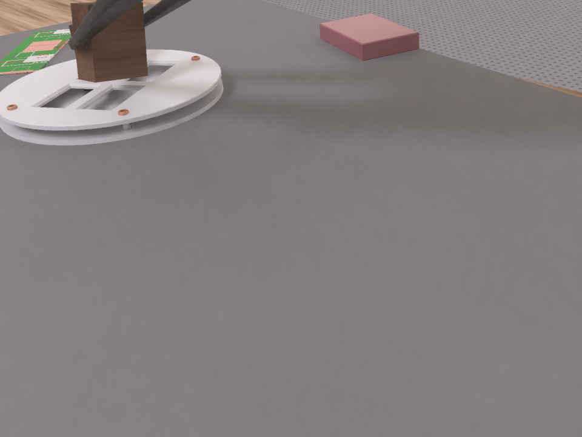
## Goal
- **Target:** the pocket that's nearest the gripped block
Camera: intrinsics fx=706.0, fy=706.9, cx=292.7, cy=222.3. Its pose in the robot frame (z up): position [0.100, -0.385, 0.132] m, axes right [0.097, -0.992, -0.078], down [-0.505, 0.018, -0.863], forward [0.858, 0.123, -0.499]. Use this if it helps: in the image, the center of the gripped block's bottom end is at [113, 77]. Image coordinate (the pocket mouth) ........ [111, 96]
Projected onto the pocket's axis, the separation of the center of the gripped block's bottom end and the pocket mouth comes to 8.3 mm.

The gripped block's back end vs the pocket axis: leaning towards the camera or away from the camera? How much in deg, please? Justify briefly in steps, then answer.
If it were straight, the gripped block would be seen about 73° from end-on
It's seen about 82° from end-on
Its back end leans 82 - 73 = 9° away from the camera, so its lower end points towards the camera
Answer: away, 9°
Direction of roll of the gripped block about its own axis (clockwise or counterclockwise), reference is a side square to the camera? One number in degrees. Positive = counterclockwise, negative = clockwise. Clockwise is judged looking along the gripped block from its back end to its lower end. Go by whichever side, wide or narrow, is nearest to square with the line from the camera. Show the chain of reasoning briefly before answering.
Across its lower end, its midline runs from [86, 81] to [139, 74]
Square to the camera, that would run from [82, 78] to [144, 76]
So it's rolled about 32° counterclockwise
Answer: 32
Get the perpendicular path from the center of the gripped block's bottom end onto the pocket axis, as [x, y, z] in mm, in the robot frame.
[-6.3, 0.8, 0.0]
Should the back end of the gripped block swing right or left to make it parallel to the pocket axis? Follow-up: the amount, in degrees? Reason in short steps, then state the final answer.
Lower end at [113, 77]
20 mm back along its center line: [110, 38]
If it were straight, that would be at [105, 40]
The difference has a component of 4.8 px right
At about 1.97 px/mm, that's 4.8 / 1.97 = 2.4 mm
Its back end leans asin(2.4 / 20) = 7° that way, so its lower end points left
Answer: left, 7°
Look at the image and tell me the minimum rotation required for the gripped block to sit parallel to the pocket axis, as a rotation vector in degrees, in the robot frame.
[-3, -11, 0]
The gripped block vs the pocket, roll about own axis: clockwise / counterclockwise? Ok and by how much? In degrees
clockwise, 26°
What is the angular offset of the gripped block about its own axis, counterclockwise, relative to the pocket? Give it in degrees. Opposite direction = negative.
-26
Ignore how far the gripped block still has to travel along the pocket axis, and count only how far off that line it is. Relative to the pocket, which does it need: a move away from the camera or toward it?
toward
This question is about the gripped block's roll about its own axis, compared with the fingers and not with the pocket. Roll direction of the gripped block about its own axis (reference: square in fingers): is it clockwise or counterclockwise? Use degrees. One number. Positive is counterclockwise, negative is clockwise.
0
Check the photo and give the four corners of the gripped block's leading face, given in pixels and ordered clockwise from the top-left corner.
[78, 79], [130, 73], [148, 76], [95, 82]
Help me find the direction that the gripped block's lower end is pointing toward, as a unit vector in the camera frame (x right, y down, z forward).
[0.00, 0.94, 0.34]
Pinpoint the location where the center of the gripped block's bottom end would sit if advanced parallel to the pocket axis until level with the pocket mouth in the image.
[116, 92]
